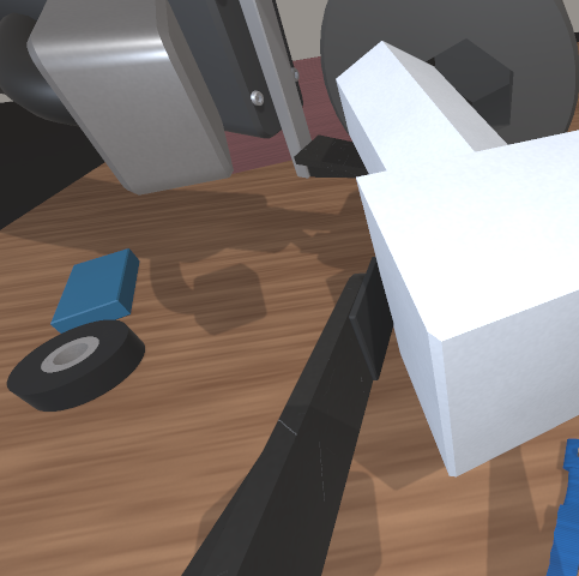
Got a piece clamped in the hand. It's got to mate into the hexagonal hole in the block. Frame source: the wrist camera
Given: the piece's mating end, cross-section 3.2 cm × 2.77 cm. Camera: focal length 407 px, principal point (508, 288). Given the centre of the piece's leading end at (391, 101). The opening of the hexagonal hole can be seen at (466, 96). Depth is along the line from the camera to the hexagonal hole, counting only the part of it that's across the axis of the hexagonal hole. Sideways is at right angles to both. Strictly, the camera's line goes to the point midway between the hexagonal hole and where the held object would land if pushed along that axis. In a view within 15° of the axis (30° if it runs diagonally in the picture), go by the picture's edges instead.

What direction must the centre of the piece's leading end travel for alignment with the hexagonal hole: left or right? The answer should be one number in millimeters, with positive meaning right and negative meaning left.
20.7
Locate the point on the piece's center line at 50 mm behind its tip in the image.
(457, 195)
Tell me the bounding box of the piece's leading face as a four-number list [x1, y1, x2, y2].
[337, 44, 437, 148]
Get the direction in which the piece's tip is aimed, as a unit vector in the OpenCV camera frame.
[-0.46, -0.68, 0.57]
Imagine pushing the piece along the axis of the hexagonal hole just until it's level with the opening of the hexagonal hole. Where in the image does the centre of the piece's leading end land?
(397, 88)
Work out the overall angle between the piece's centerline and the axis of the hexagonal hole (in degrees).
27 deg
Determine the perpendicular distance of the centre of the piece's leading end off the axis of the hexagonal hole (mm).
21.6 mm
